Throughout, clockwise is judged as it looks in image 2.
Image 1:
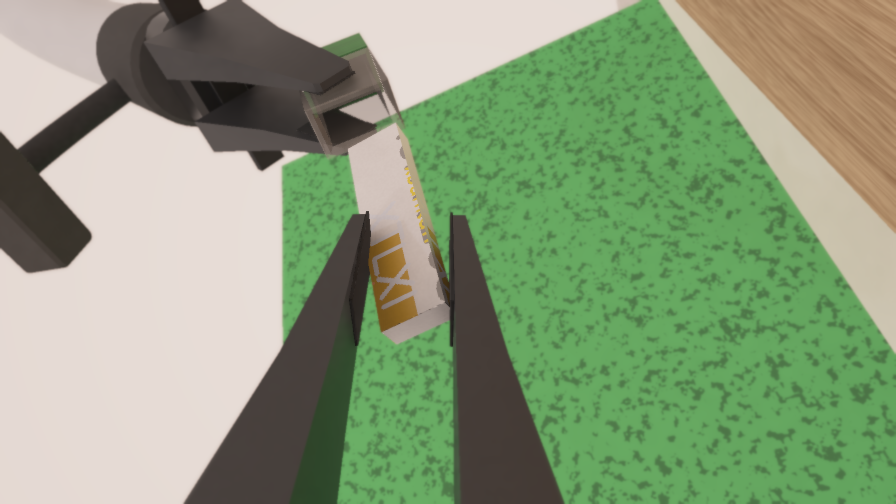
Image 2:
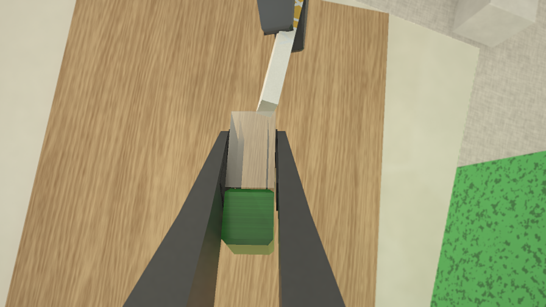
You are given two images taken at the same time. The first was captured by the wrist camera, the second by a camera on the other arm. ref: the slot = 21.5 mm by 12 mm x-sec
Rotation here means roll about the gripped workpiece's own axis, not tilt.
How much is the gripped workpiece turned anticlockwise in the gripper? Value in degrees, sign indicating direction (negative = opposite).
-26
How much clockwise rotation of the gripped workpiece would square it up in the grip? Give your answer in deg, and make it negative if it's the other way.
-26
